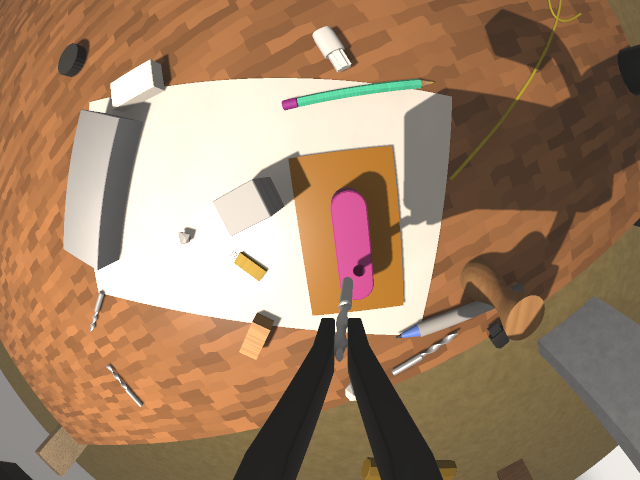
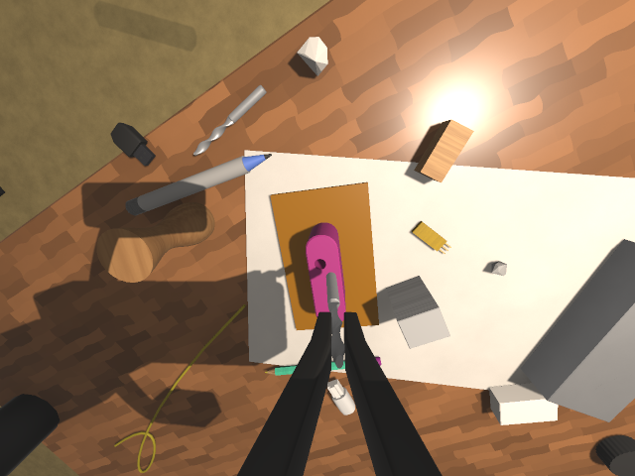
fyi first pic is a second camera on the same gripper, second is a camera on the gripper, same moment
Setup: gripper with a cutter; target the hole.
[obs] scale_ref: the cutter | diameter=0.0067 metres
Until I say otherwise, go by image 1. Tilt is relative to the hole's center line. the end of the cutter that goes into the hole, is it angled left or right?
right

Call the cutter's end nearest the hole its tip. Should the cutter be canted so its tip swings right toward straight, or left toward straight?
Left

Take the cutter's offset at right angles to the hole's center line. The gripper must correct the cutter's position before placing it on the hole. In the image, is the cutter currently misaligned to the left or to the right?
To the left

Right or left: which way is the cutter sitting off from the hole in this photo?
left
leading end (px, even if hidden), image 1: [347, 281]
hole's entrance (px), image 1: [359, 270]
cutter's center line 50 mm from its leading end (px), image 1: [343, 322]
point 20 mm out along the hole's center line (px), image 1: [361, 281]
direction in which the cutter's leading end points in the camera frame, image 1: [0.13, -0.24, 0.96]
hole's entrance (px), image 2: [320, 264]
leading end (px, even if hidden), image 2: [331, 276]
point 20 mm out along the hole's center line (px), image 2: [317, 276]
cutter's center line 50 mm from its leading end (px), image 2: [335, 322]
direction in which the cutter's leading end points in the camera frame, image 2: [0.00, -0.31, 0.95]
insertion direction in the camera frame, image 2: [0.08, -0.32, 0.95]
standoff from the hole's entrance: 0.0192 m
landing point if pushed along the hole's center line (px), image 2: [332, 264]
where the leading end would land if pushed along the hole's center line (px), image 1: [346, 270]

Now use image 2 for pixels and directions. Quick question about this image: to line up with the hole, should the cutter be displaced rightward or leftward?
It should be displaced leftward.

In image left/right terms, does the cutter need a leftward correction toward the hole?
Yes
